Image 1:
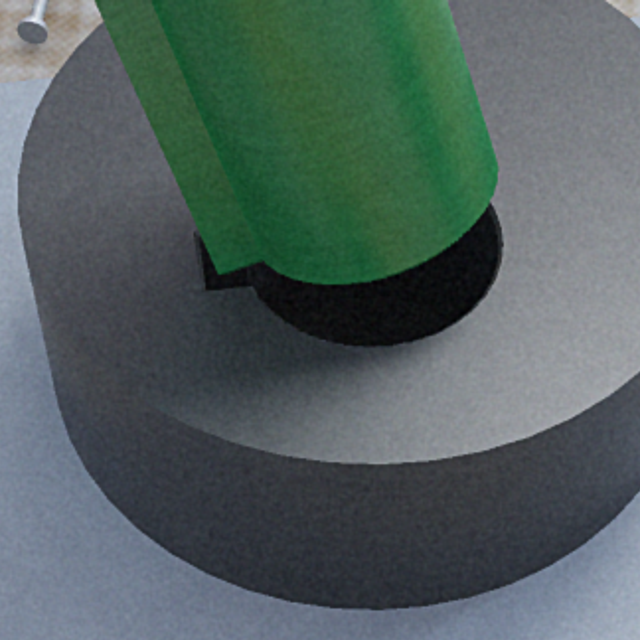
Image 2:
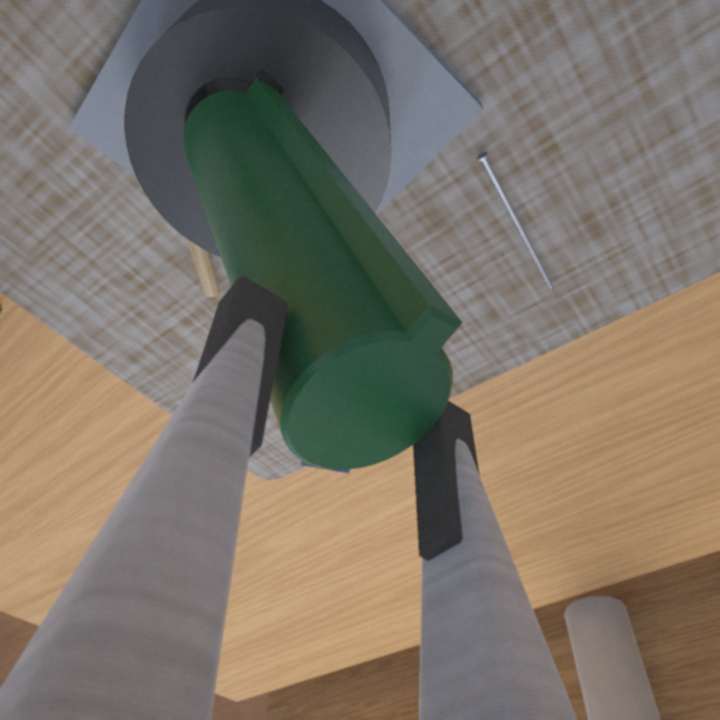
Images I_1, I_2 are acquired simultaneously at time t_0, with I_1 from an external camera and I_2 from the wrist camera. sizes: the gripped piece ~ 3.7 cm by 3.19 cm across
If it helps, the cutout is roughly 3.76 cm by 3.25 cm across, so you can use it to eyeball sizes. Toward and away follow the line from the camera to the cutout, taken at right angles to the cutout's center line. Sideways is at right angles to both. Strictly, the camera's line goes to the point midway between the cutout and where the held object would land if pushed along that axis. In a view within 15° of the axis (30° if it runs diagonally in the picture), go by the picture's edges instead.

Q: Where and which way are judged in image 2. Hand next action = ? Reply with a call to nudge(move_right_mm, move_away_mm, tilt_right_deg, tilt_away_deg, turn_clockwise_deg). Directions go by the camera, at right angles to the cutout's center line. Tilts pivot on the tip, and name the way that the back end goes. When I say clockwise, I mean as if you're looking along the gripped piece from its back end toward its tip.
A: nudge(-0.7, -1.0, -17, 12, 4)
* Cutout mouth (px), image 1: (370, 241)
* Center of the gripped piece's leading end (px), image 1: (376, 204)
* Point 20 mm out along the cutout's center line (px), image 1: (371, 131)
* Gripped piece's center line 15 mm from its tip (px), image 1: (340, 107)
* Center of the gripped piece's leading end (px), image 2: (232, 140)
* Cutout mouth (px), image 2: (234, 130)
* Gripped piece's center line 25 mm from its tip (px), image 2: (247, 170)
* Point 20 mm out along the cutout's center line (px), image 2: (223, 155)
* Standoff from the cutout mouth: 5.8 mm
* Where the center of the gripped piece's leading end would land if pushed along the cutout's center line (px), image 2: (235, 134)
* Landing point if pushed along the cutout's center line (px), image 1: (376, 235)
